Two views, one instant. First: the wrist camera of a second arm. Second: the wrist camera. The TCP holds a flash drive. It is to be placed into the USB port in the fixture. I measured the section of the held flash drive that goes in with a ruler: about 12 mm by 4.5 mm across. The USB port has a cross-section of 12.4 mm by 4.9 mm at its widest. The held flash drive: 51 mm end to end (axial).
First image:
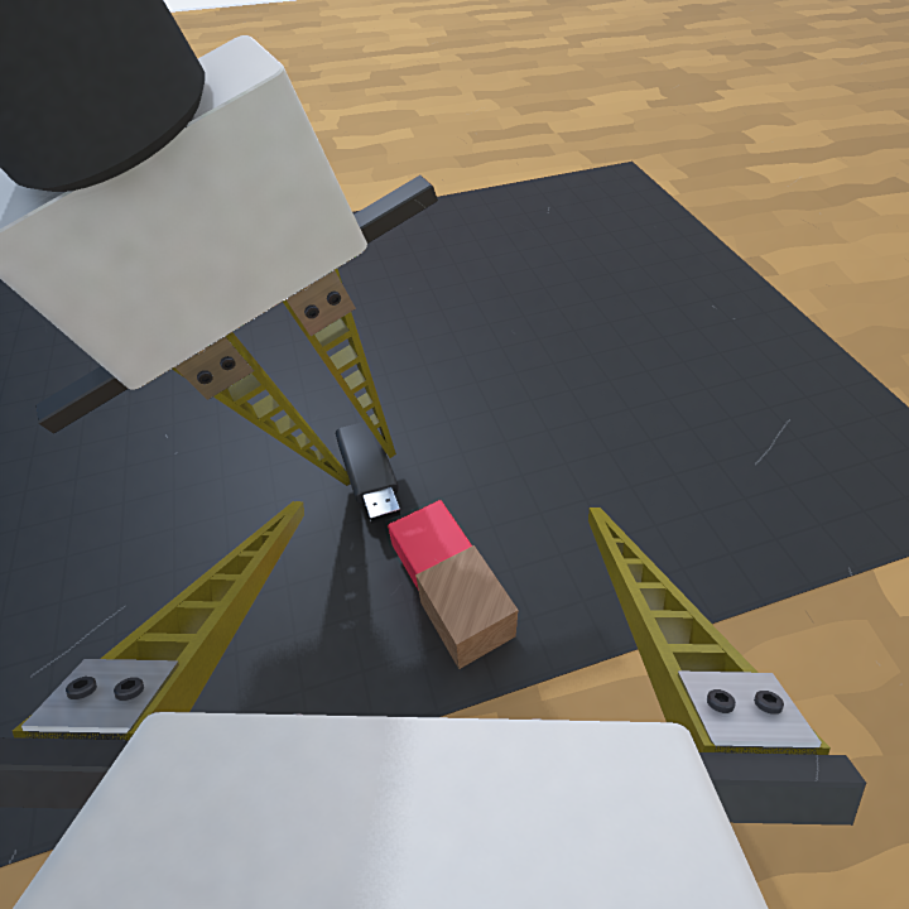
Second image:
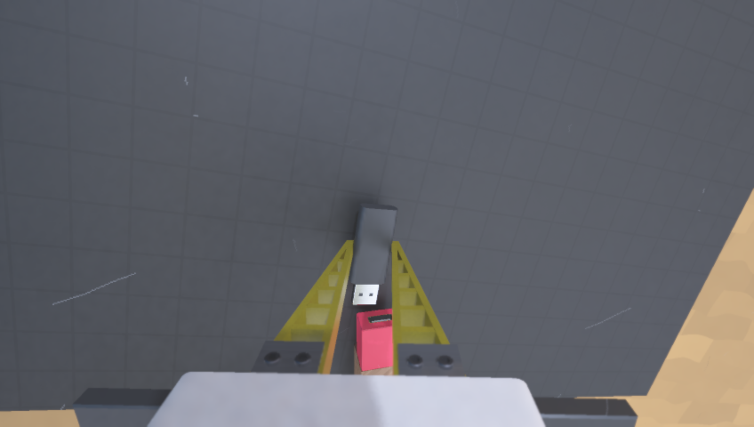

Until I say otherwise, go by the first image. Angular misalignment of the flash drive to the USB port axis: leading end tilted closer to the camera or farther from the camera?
Closer
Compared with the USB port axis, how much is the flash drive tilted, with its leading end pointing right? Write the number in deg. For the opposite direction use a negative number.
-9
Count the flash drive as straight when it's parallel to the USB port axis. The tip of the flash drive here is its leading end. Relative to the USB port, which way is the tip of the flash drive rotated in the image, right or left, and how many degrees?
Left, 9 degrees
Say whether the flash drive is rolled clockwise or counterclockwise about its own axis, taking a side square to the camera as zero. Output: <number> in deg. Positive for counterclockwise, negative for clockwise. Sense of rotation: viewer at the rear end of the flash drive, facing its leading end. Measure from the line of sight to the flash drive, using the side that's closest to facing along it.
+6
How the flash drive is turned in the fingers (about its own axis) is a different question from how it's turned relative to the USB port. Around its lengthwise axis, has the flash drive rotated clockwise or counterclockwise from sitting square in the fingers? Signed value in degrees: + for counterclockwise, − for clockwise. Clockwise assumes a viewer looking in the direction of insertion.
+17
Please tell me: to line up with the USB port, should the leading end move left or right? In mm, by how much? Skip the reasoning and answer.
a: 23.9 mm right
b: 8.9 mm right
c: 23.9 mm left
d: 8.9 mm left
b
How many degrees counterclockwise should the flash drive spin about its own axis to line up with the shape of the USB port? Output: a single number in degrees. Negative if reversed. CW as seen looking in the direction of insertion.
-2
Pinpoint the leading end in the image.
(385, 516)
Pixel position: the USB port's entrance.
(416, 522)
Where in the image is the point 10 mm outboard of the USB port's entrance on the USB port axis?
(405, 504)
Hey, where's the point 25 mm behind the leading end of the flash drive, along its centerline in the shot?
(369, 471)
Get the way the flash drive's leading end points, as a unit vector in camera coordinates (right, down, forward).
[0.36, 0.71, -0.61]
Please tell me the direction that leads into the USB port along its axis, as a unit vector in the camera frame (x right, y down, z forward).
[0.50, 0.66, -0.56]
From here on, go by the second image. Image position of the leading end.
(363, 302)
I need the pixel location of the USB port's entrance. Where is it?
(380, 318)
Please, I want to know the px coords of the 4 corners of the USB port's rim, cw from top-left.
(367, 317), (391, 314), (393, 319), (369, 322)
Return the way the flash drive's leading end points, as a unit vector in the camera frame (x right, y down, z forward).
[-0.16, 0.94, 0.28]
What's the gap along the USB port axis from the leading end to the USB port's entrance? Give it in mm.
9.8 mm
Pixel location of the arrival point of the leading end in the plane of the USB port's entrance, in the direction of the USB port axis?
(363, 318)
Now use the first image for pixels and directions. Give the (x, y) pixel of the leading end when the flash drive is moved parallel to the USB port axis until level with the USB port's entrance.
(396, 534)
